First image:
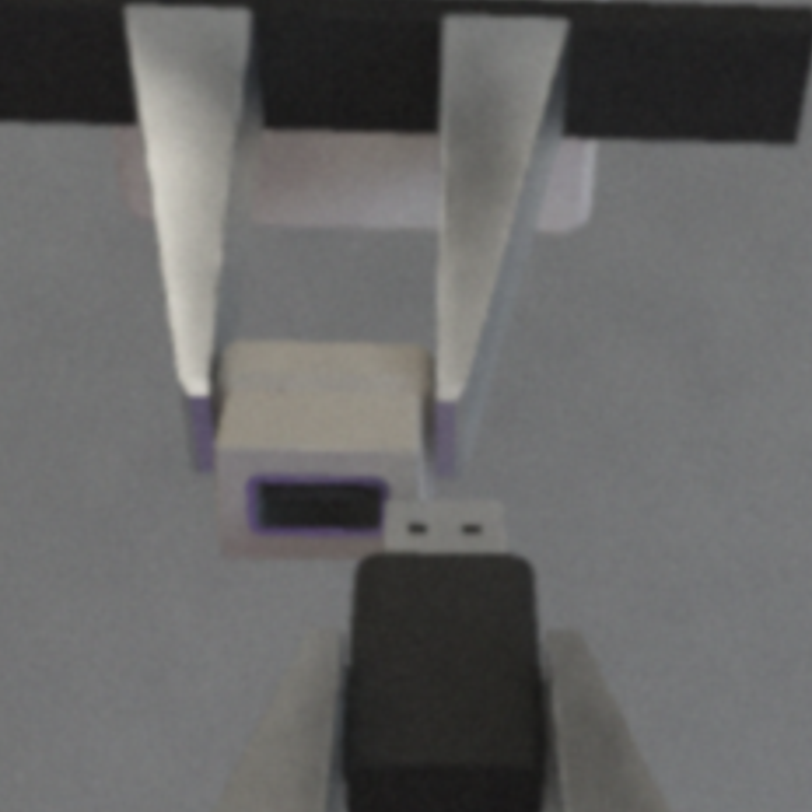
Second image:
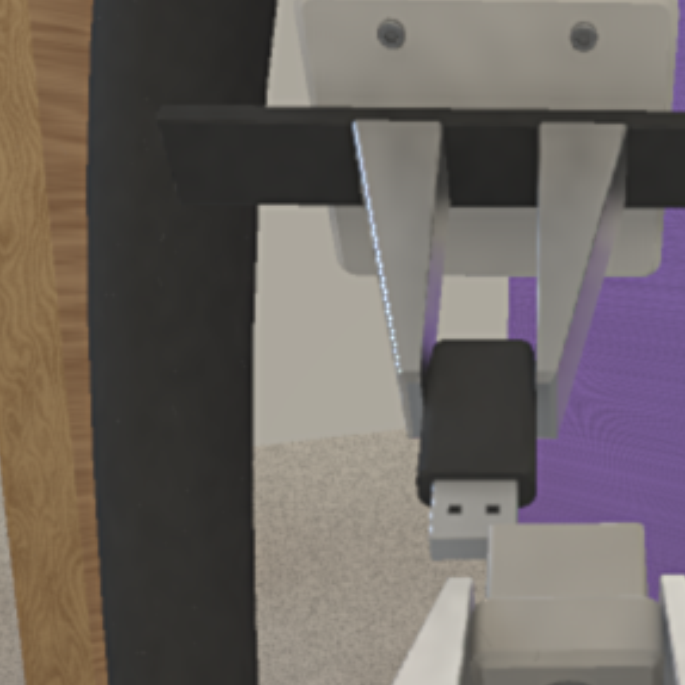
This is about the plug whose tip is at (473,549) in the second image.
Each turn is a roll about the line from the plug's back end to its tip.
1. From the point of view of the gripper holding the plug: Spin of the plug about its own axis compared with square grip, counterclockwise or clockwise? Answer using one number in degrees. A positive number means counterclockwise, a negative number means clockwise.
0
